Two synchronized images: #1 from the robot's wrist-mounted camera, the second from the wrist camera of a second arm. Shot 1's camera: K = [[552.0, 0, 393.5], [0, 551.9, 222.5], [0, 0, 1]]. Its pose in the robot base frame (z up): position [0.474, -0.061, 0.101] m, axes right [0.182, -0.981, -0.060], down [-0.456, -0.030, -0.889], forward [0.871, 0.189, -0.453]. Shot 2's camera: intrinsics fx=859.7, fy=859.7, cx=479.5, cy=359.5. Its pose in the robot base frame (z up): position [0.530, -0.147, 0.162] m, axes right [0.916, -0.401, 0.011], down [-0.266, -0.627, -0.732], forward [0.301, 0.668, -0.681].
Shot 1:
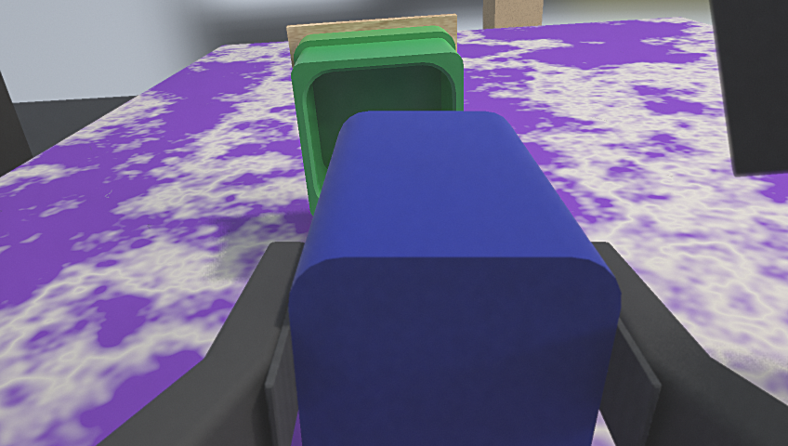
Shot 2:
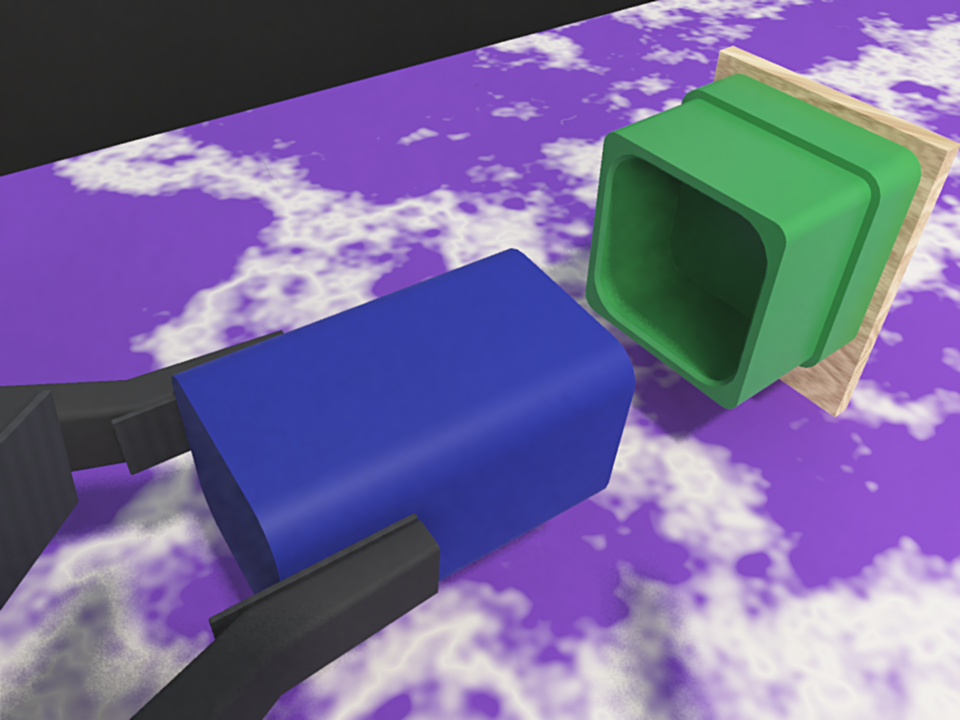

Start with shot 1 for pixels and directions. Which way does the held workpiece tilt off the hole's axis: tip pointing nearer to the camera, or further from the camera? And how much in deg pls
Further, 1.5°

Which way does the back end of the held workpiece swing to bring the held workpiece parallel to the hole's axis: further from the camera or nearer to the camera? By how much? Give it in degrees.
Further, 1.5°

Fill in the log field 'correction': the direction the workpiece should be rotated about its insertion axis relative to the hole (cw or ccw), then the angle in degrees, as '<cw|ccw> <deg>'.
ccw 3.5

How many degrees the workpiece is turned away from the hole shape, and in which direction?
3.5° clockwise

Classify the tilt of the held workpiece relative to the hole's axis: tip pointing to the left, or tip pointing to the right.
Right

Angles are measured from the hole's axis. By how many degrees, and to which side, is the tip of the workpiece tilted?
3.1° to the right
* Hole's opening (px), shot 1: (382, 141)
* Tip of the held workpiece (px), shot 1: (424, 194)
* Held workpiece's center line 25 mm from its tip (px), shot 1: (431, 244)
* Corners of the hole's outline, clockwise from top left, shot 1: (302, 74), (452, 63), (454, 200), (320, 210)
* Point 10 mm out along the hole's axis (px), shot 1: (384, 152)
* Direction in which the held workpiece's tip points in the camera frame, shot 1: [0.00, -0.44, 0.90]
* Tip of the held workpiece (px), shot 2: (553, 371)
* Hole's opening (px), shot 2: (670, 273)
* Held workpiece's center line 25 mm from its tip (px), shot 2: (444, 422)
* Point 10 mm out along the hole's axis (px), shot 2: (638, 289)
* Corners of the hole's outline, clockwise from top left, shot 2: (613, 146), (772, 237), (725, 396), (593, 299)
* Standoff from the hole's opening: 41.4 mm
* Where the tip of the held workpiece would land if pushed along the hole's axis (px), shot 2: (698, 291)
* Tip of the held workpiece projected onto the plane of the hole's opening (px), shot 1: (410, 139)
